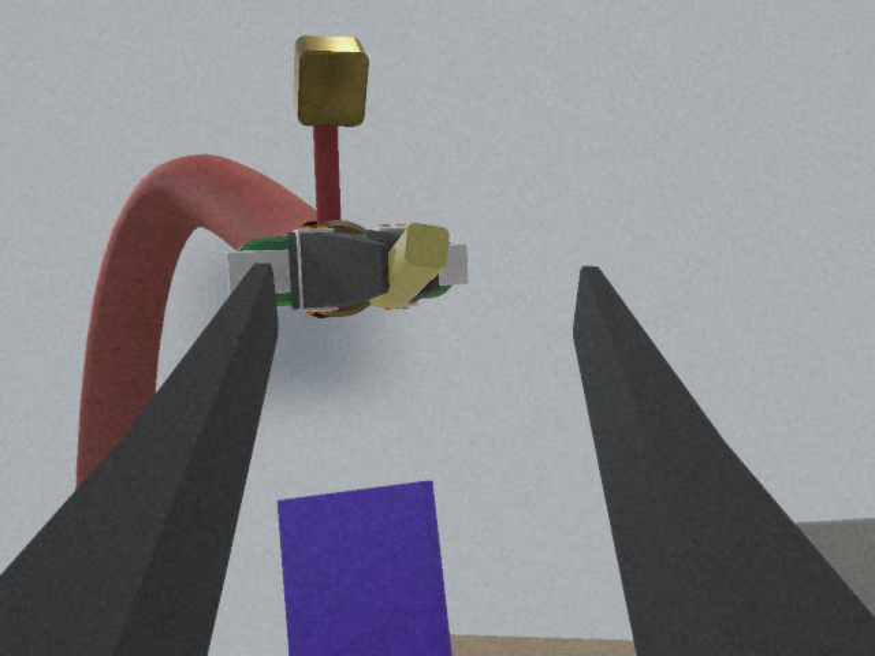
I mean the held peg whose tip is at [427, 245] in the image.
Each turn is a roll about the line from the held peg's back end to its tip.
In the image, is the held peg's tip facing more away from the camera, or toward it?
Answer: toward
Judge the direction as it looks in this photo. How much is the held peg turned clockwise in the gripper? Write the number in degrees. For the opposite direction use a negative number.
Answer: 10.9
